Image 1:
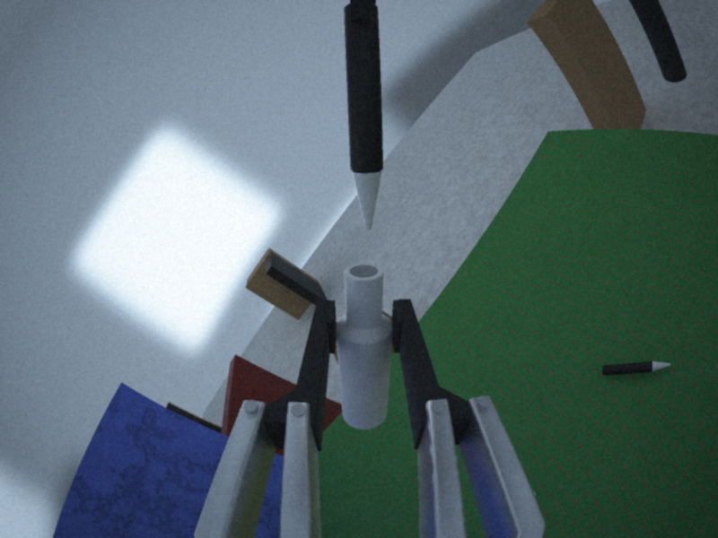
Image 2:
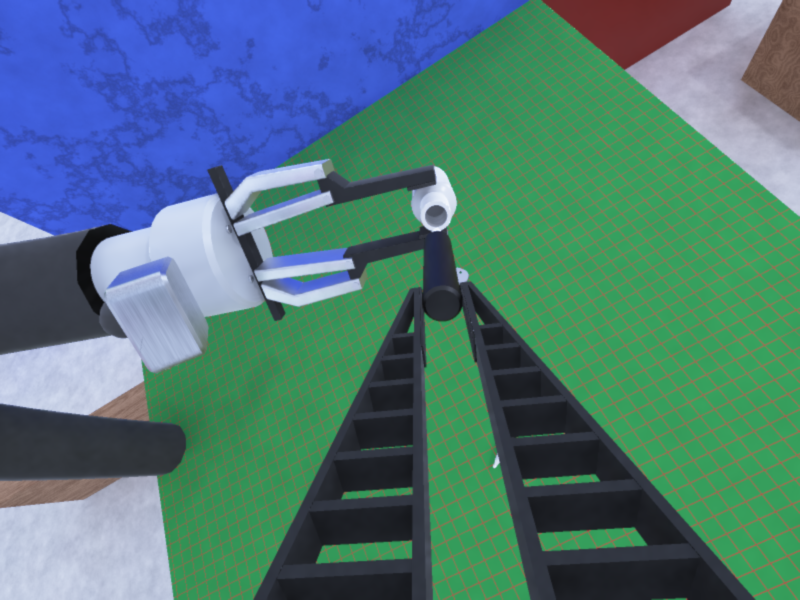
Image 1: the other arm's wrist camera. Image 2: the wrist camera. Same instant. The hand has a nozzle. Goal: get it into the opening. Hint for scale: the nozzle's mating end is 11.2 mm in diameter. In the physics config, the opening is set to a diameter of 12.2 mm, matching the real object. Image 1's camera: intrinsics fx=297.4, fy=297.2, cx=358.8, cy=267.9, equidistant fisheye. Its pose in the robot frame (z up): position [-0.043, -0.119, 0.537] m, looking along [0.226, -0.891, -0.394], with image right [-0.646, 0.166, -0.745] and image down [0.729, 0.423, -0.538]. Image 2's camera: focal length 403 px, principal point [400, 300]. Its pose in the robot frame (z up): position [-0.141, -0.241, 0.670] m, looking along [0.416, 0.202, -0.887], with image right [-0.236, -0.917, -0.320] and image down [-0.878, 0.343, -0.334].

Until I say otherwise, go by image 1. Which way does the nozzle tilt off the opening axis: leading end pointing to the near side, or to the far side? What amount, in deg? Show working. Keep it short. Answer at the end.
If it were straight, the nozzle would be seen about 72° from end-on
It's seen about 71° from end-on
Its rear end leans 72 - 71 = 1° to the near side, so its leading end points to the far side
So: far side, 1°

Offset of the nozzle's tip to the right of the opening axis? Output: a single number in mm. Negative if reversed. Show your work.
Leading end at [368, 229], opening at [363, 270]
Gap along the axis ≈ 18.8 mm
Pushed straight in, it lands at [368, 272]
Its miss has a component of 4.8 px right
Scale that way ≈ 2.38 px/mm
Offset = 4.8 / 2.38 = 2.0 mm
So: +2.0

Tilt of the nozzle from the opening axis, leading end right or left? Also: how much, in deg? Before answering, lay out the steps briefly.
Leading end at [368, 229]
50 mm back along its center line: [364, 99]
If it were straight, that would be at [367, 99]
The difference has a component of 3.0 px left
At about 2.8 px/mm, that's 3.0 / 2.8 = 1.1 mm
Its rear end leans asin(1.1 / 50) = 1° that way, so its leading end points right
So: right, 1°

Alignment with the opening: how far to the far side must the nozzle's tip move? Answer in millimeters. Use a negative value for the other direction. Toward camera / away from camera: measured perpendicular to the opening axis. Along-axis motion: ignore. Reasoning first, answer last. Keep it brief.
Image 1: leading end at [368, 229], opening at [363, 270]
Image 2: leading end at [436, 229], opening at [436, 216]
Let g be the gap along the axis, d the offset away from image 1's camera, and s the offset to the right in image 1
s ≈ 2.0 mm
In image 1 it looks 16.4 mm out along the axis: 0.9 g + 0.44 d = 16.4
In image 2 it looks -1.1 mm across the axis (right is positive): 1.0 d + 0.01 s = -1.1
Solving: g = 18.8 mm, d = -1.1 mm
So: +1.1
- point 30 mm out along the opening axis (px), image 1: [363, 201]
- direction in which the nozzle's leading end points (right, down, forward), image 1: [0.04, 0.89, 0.45]
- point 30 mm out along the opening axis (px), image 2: [438, 231]
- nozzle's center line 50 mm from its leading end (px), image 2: [439, 263]
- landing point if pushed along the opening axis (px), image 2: [434, 220]

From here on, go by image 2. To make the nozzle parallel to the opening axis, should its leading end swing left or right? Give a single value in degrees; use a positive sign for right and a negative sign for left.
-1

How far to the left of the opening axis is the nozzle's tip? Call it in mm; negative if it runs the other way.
+0.7
